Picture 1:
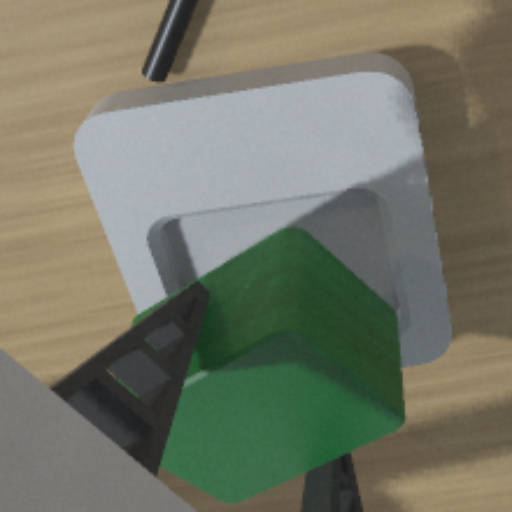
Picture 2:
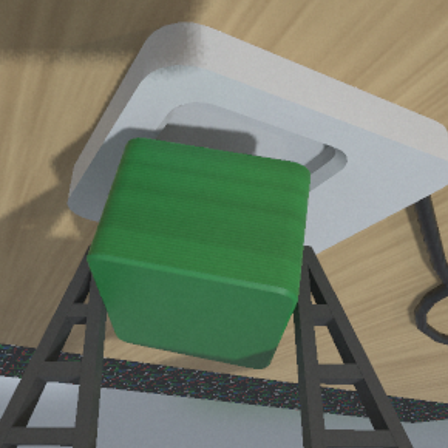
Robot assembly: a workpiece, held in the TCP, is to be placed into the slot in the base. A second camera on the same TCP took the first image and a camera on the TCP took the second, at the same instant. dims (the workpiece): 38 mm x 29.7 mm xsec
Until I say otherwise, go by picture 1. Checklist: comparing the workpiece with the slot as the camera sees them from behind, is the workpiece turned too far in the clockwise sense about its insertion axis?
No
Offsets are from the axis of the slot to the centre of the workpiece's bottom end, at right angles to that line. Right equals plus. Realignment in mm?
2 mm
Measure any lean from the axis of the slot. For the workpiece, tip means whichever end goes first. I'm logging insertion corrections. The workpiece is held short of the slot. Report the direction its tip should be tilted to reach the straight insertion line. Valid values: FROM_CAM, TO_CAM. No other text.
FROM_CAM
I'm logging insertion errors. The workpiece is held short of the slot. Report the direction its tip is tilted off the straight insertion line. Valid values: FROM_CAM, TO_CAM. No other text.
TO_CAM
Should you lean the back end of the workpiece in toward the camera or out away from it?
toward
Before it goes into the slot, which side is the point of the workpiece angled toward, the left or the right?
It's angled toward the left.
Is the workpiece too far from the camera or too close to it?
Too far from the camera, by 2 mm.
